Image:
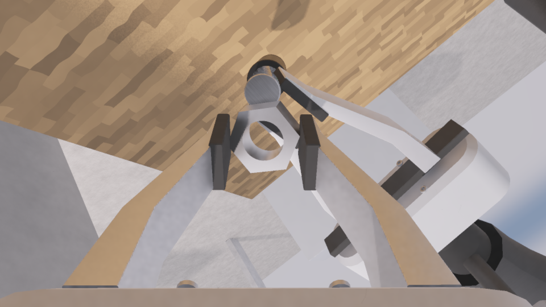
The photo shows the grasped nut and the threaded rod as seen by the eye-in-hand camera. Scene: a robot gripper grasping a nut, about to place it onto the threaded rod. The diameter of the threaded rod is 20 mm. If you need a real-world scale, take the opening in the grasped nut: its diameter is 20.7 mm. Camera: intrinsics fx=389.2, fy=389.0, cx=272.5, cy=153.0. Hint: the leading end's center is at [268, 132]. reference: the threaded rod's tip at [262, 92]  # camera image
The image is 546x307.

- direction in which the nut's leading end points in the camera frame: [0.14, -0.31, 0.94]
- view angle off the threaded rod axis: 8°
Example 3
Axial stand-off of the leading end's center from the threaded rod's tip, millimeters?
Hard to tell from nearly end-on: roughly 1 to 23 mm. A look from the side would help.
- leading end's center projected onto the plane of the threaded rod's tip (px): [268, 130]
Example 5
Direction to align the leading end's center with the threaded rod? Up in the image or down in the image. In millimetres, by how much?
up, 20.9 mm
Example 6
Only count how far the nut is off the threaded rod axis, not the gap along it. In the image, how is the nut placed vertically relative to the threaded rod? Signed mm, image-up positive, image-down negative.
-20.9 mm
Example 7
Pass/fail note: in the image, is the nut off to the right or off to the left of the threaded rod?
Off to the right
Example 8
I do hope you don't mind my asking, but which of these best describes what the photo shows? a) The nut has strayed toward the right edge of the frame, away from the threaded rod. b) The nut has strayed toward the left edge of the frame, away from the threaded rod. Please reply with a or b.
a
